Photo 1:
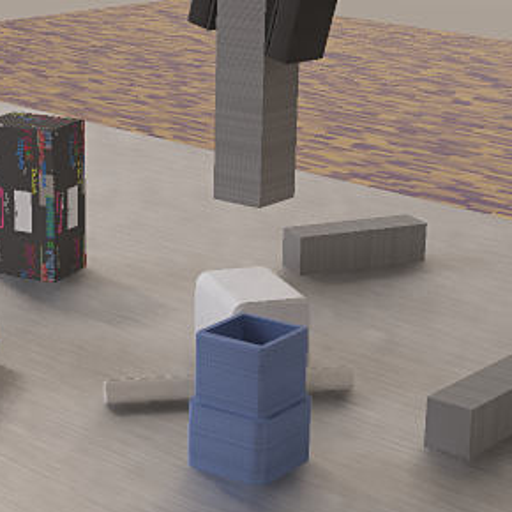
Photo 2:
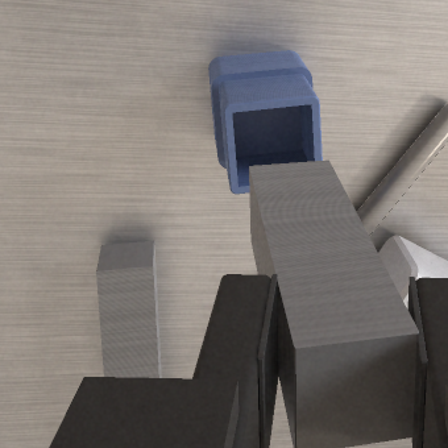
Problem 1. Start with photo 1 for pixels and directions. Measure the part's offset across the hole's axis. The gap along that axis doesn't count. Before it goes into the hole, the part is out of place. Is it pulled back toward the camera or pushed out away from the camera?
Pulled back

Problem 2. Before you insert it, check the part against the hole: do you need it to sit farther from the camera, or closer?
Farther
